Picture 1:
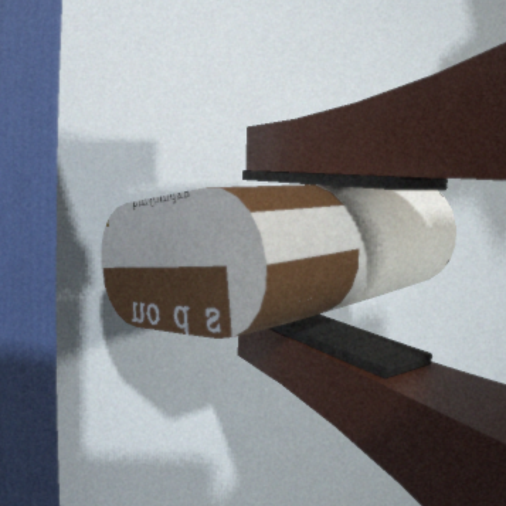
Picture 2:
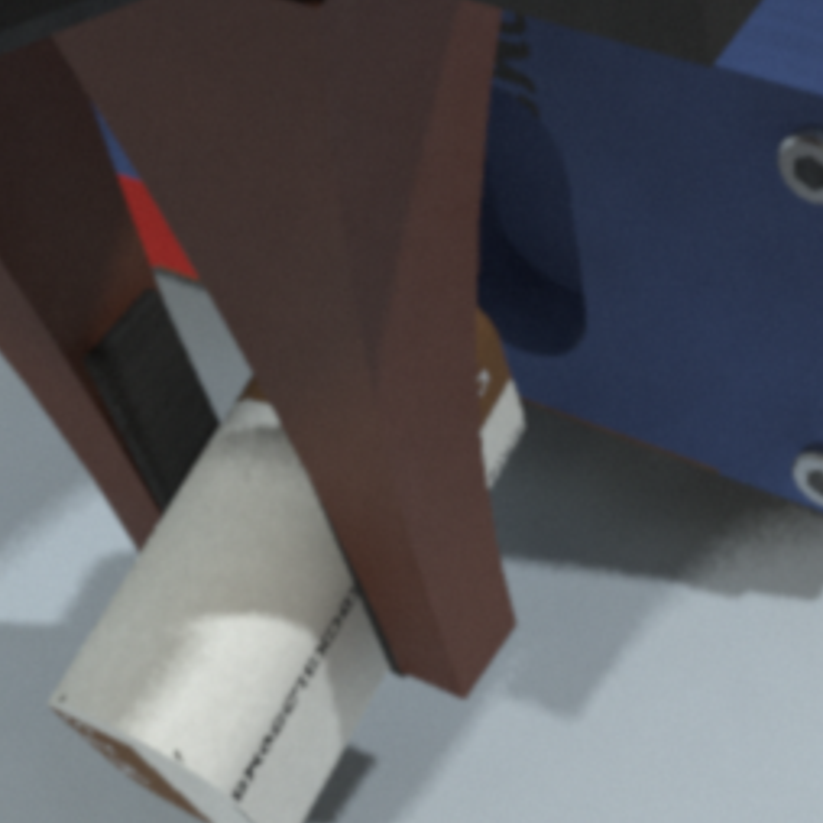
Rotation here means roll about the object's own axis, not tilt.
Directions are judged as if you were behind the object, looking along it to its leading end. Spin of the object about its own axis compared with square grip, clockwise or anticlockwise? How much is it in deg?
clockwise, 10 degrees
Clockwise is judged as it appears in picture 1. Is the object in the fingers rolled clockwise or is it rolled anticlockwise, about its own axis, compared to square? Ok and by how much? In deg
anticlockwise, 10 degrees
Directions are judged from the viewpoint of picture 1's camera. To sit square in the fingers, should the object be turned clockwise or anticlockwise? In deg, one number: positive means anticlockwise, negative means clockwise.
-10
